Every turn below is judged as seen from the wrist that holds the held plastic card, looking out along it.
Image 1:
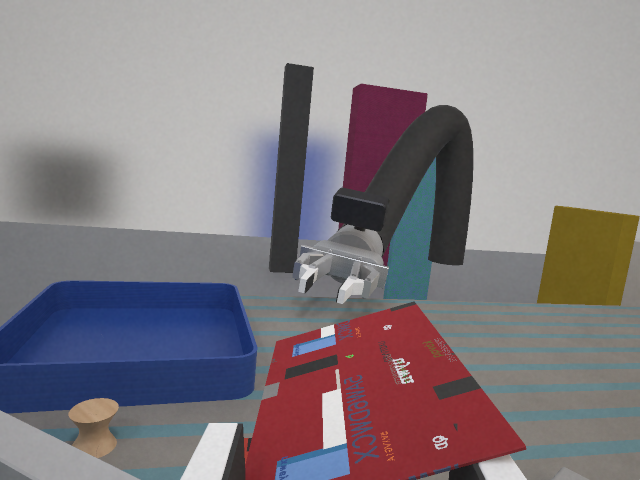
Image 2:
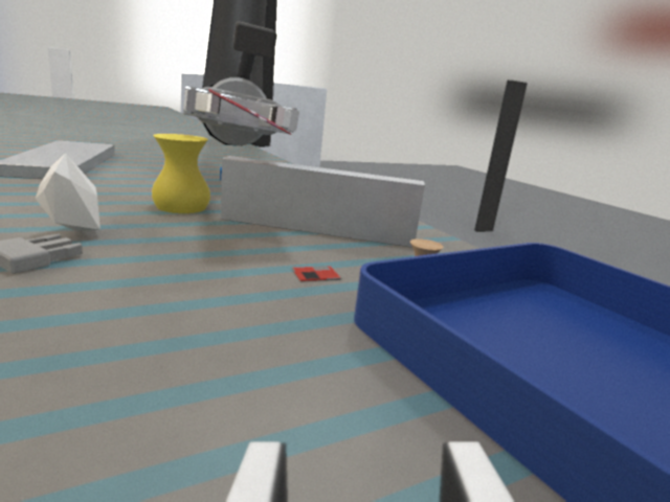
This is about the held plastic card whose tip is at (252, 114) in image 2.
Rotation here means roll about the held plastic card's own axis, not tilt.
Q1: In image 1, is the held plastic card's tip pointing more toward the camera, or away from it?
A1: Away
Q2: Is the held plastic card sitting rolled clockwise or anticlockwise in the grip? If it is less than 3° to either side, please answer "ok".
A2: Anticlockwise
